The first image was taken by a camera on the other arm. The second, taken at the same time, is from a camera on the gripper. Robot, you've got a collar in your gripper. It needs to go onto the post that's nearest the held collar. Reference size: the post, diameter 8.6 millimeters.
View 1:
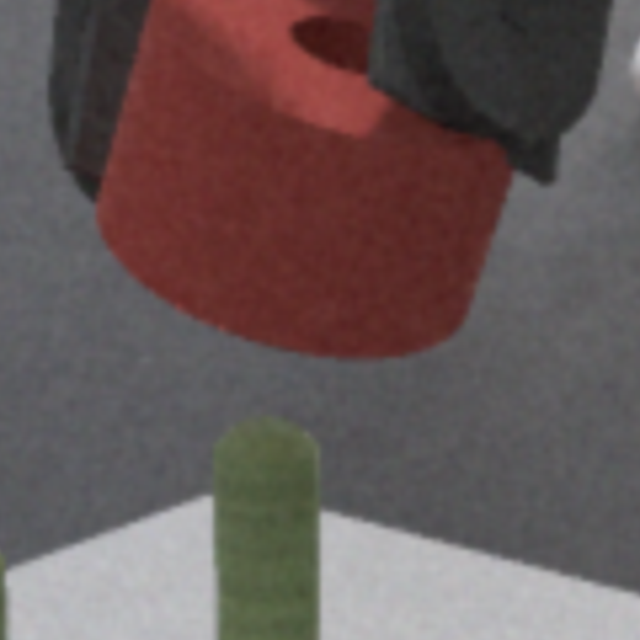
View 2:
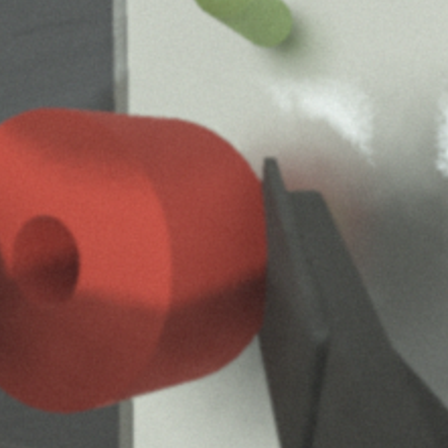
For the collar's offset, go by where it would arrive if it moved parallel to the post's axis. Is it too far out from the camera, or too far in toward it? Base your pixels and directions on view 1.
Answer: Too far in toward the camera, 4 mm.

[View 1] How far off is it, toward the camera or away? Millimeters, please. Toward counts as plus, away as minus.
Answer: +4 mm

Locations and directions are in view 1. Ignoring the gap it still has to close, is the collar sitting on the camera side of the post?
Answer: Yes

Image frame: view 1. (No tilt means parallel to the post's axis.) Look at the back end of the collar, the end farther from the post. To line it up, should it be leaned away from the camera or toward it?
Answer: Away

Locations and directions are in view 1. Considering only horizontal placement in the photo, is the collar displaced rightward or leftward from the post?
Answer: It's displaced rightward.

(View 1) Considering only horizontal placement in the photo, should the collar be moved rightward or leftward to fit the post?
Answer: It should be moved leftward.

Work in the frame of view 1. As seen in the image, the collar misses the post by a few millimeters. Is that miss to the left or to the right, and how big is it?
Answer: To the right, 2 mm

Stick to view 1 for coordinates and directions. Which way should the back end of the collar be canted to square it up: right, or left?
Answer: It should be canted left.
